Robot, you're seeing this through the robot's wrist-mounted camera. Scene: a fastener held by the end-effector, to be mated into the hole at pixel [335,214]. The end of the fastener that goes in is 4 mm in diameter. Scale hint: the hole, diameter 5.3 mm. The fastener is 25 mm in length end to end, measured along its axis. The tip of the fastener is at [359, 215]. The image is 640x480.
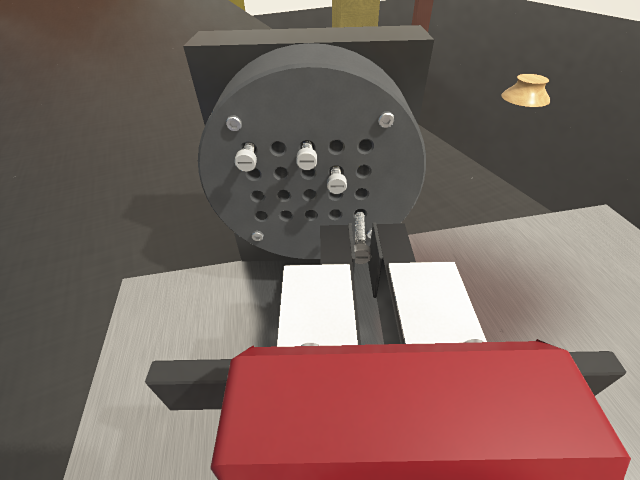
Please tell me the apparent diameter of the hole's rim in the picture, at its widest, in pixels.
12

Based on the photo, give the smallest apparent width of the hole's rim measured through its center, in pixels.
9

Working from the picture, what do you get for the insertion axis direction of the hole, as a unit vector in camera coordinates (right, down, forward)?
[-0.01, -0.70, 0.72]

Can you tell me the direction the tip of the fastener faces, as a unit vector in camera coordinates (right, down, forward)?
[0.08, -0.65, 0.76]

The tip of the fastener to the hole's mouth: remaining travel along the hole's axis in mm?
9.1 mm

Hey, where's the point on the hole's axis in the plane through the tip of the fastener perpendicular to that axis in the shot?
[336, 228]

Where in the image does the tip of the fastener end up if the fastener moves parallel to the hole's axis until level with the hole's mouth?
[357, 202]

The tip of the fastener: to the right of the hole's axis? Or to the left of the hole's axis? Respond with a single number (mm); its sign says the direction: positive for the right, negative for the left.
10.4

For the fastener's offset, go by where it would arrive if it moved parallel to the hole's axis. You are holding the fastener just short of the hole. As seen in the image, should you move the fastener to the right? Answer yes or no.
No

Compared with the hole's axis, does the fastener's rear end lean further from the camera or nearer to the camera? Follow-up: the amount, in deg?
4° nearer

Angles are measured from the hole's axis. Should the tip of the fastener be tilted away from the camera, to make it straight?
No

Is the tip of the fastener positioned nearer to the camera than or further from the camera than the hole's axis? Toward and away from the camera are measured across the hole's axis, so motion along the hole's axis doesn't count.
nearer

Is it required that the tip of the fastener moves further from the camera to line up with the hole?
yes

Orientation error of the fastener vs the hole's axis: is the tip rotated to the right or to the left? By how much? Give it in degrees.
4° right

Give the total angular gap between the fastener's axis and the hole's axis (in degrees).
6
